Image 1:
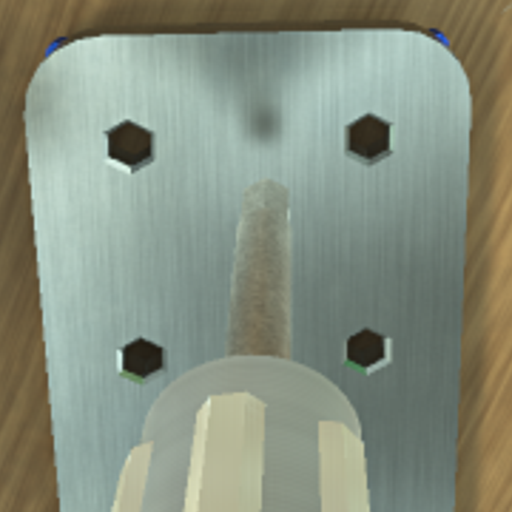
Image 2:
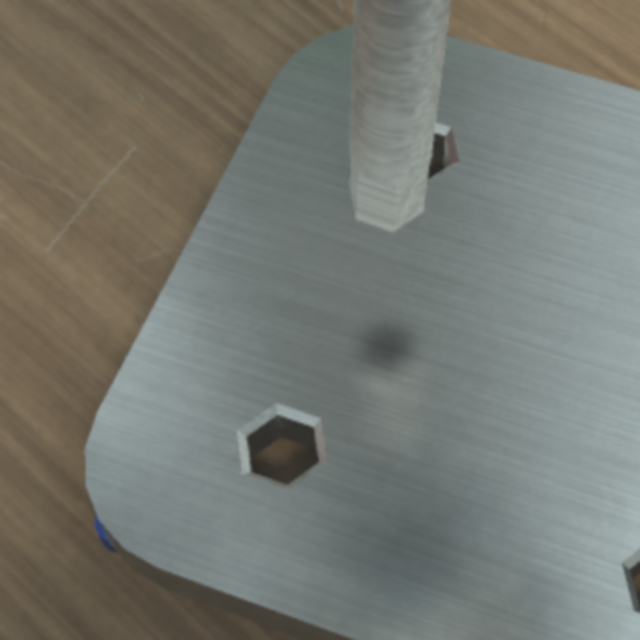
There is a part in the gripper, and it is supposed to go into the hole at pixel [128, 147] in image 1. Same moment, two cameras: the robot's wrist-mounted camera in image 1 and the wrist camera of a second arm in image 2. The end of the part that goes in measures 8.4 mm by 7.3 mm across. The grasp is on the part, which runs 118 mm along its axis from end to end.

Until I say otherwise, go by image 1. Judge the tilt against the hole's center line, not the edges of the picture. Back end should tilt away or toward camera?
toward
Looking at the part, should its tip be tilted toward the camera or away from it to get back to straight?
away
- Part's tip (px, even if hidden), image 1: (266, 198)
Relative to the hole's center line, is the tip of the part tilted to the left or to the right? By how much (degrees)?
Right, 2°
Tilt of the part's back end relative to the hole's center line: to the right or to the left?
Left
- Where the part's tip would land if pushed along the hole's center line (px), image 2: (386, 279)
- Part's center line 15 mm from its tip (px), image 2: (392, 120)
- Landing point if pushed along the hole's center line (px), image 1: (265, 158)
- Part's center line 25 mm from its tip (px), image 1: (261, 291)
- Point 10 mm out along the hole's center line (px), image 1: (121, 171)
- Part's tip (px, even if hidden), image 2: (386, 201)
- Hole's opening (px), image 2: (282, 446)
